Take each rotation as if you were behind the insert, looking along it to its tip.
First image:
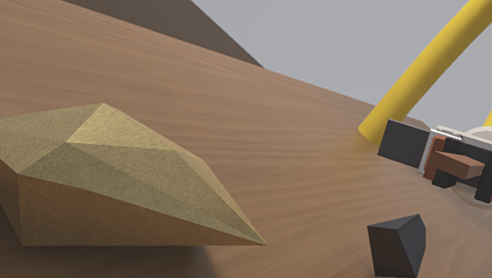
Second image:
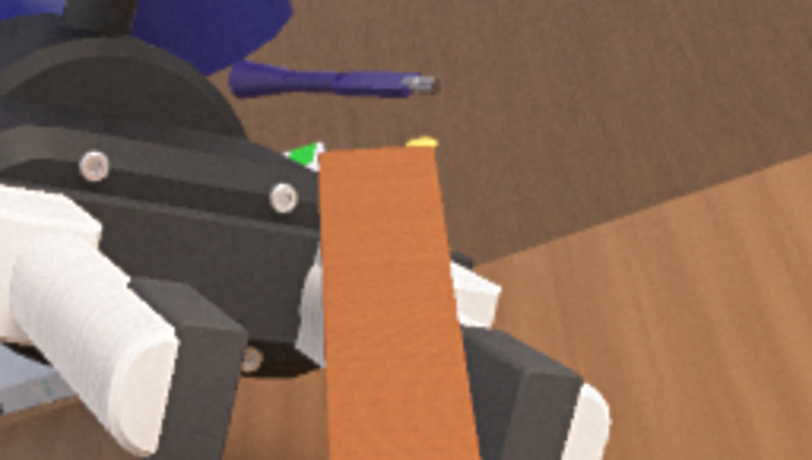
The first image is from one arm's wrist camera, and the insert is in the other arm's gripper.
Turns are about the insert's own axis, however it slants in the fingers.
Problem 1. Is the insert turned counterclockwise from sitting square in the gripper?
yes
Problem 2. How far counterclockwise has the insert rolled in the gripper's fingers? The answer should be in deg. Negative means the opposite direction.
5
